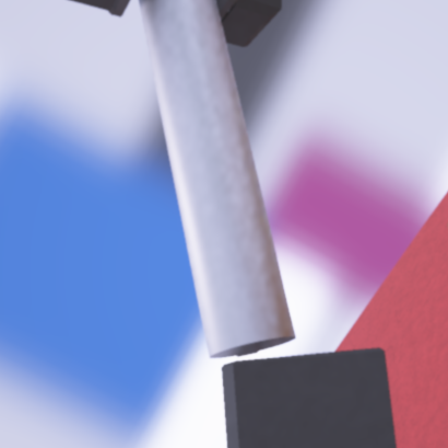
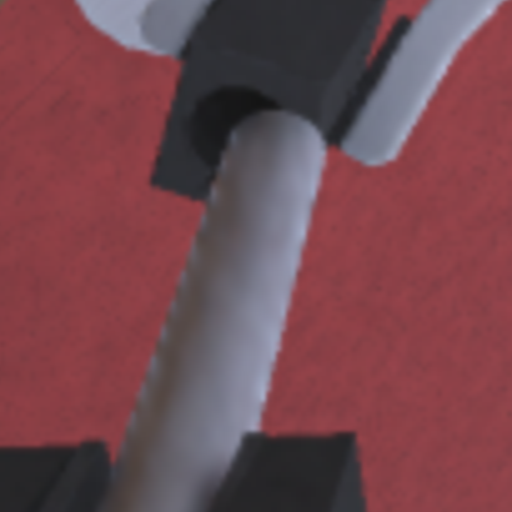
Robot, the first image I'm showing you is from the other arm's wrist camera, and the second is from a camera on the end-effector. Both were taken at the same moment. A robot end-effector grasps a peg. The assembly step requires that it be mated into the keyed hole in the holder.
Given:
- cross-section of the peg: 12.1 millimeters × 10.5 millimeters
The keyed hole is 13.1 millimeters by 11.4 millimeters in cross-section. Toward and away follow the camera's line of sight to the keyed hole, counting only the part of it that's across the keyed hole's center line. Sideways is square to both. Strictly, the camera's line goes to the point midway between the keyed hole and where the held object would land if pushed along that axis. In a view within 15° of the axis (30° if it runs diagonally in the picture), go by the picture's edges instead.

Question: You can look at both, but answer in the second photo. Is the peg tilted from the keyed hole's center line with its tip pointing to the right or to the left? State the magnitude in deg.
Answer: Left, 8.2°

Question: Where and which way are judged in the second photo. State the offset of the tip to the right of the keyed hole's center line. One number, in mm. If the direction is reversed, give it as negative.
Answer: 4.4

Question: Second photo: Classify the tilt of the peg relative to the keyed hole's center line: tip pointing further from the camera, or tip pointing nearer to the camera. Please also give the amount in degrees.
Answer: Nearer, 3.6°

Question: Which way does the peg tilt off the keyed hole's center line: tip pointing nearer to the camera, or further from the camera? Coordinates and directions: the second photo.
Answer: Nearer

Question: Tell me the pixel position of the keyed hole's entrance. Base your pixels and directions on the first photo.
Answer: (292, 356)

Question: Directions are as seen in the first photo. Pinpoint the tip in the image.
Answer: (253, 348)

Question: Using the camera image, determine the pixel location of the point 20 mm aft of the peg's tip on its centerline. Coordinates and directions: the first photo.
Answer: (219, 192)

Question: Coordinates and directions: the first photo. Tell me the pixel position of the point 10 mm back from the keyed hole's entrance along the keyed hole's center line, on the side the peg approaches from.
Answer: (284, 274)

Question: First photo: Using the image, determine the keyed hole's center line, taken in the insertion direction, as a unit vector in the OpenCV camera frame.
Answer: [0.09, 0.98, -0.17]

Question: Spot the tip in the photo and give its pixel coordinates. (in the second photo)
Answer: (276, 150)

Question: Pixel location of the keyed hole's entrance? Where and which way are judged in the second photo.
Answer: (237, 136)

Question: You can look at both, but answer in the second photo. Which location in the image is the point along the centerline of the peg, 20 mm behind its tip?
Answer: (242, 264)

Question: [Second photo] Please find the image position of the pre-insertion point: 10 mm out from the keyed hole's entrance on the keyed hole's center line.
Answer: (209, 178)

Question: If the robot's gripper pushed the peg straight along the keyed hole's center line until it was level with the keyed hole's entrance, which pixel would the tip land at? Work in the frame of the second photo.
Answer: (280, 145)

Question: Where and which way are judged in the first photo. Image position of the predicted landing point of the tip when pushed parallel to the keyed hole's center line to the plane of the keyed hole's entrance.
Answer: (254, 359)

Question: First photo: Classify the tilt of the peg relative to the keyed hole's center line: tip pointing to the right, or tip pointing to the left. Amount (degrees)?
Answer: Right, 7.9°

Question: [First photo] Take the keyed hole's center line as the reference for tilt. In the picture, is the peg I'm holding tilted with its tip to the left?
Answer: No
